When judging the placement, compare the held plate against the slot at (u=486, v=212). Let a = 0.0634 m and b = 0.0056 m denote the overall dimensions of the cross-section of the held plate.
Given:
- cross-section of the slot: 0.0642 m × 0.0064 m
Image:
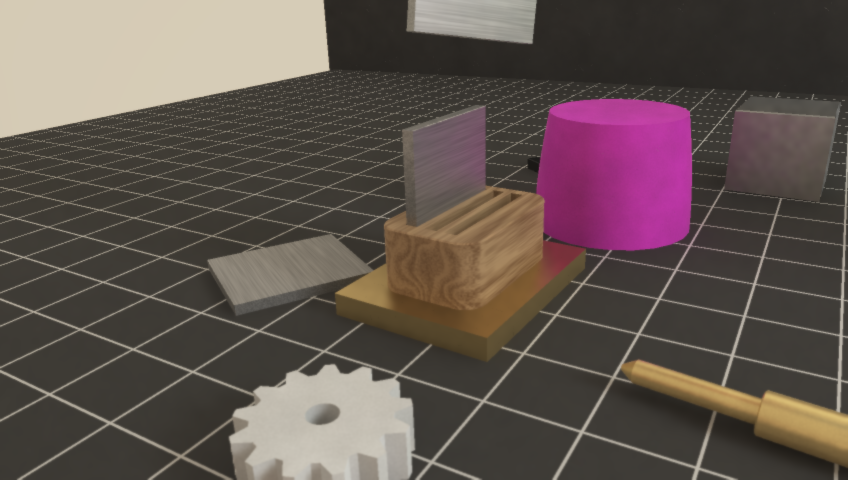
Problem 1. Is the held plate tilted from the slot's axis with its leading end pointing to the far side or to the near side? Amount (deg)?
8 deg to the near side

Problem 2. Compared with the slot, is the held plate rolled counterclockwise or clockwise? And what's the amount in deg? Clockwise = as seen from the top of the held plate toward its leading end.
22 deg clockwise

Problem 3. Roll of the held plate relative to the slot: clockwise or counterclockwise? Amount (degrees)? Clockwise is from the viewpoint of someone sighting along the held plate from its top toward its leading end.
22 deg clockwise

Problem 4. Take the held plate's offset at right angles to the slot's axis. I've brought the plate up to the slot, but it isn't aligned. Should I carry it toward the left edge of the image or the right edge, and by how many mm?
The right edge, 5.7 mm

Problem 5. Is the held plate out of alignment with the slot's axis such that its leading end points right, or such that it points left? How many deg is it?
5 deg left

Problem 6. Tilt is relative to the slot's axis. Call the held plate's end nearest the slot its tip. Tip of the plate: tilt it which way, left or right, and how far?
5° to the right

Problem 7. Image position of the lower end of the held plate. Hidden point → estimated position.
(472, 38)

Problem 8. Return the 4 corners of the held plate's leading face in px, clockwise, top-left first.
(406, 31), (414, 31), (532, 44), (523, 44)

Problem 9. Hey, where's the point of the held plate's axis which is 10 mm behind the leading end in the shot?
(474, 13)

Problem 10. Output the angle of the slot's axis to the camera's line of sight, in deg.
71

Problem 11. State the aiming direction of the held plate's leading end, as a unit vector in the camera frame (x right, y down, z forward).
[-0.07, 0.97, 0.25]

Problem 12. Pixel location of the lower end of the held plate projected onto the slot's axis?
(486, 37)

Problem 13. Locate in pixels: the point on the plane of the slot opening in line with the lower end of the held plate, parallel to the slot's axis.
(473, 212)
